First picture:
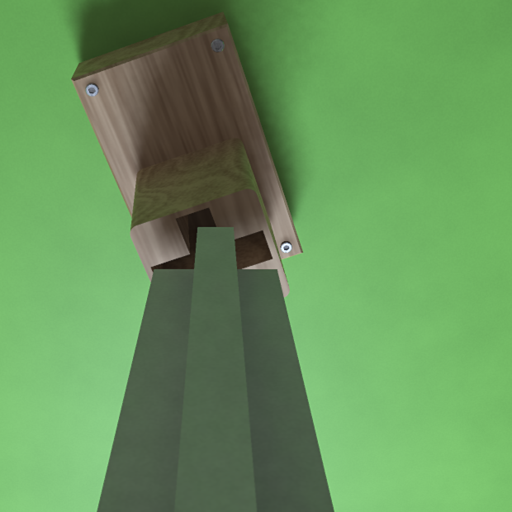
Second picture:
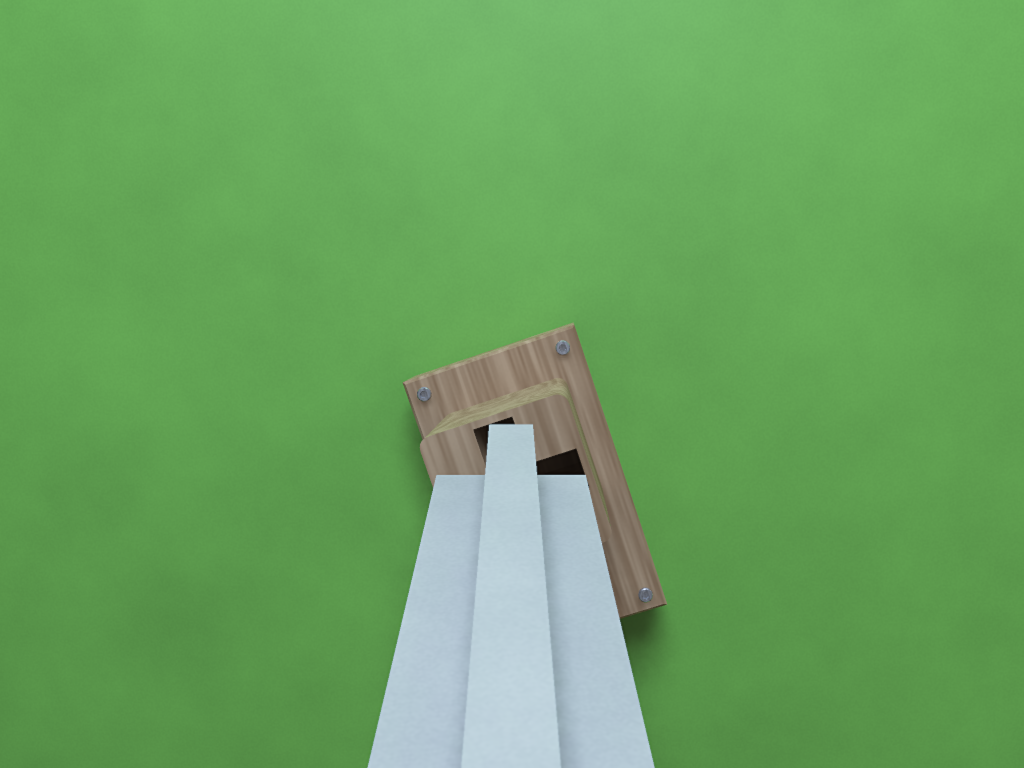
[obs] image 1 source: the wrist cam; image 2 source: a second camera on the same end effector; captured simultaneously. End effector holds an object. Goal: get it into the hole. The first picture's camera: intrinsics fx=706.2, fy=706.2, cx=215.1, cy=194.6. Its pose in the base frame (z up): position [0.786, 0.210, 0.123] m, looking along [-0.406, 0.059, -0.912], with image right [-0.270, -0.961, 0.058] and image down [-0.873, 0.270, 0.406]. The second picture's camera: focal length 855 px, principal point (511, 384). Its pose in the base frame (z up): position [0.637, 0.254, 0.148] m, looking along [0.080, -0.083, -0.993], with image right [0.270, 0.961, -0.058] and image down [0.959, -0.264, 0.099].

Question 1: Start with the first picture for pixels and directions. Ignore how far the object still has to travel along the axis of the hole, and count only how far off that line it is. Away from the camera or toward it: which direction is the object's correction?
Toward the camera.
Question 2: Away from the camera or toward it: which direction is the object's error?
Away from the camera.
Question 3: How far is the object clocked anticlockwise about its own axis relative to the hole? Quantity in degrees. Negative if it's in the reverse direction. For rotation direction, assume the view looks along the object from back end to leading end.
-19
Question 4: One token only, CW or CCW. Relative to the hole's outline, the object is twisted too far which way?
CW
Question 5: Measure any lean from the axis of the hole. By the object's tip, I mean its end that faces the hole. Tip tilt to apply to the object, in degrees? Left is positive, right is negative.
+2°
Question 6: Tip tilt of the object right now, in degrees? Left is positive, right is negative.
-2°
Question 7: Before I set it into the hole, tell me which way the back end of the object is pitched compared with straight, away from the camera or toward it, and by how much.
Toward the camera by 9°
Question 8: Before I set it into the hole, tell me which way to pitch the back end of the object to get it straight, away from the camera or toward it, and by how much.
Away from the camera by 9°
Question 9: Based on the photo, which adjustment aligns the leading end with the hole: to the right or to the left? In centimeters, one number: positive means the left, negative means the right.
0.0
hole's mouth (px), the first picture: (211, 262)
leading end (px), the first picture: (215, 285)
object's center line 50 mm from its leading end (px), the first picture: (215, 370)
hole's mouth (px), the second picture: (515, 489)
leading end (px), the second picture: (511, 495)
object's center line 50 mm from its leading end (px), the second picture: (511, 598)
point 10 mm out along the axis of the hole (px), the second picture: (513, 498)
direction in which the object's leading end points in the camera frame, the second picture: [0.00, -0.26, 0.97]
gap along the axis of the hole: 1.1 cm
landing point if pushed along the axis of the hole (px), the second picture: (513, 484)
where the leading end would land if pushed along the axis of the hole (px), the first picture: (213, 266)
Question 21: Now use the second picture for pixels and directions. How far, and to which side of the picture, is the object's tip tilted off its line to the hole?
3° to the left
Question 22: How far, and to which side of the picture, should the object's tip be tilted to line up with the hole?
3° to the right
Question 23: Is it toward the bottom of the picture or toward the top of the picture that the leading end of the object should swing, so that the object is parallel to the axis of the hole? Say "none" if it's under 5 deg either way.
down
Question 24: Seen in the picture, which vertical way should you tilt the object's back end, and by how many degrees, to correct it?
Up, 9°
